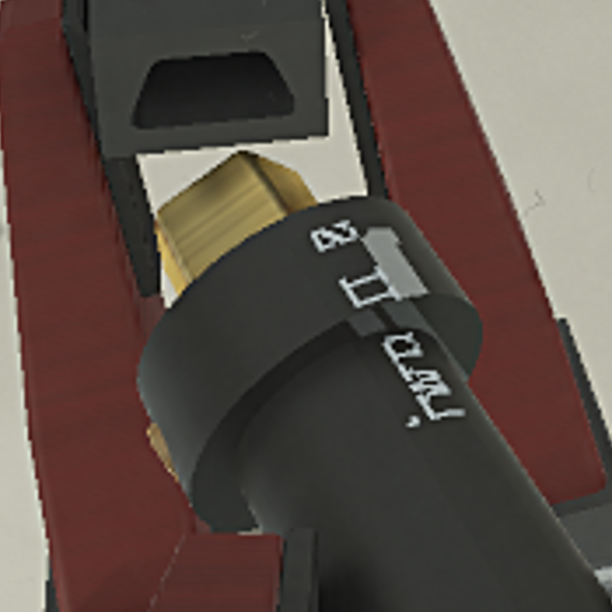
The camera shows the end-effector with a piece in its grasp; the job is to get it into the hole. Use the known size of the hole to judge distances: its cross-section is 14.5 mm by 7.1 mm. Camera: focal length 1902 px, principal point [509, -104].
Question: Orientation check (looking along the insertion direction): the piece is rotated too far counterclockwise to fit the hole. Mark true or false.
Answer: True
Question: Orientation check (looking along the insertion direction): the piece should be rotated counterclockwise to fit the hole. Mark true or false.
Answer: False
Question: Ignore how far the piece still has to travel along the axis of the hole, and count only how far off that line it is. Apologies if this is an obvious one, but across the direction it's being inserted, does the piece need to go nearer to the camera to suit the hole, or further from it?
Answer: nearer
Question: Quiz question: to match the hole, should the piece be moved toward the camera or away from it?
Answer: Toward it
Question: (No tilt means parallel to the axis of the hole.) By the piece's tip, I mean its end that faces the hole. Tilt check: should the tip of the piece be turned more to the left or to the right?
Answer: right
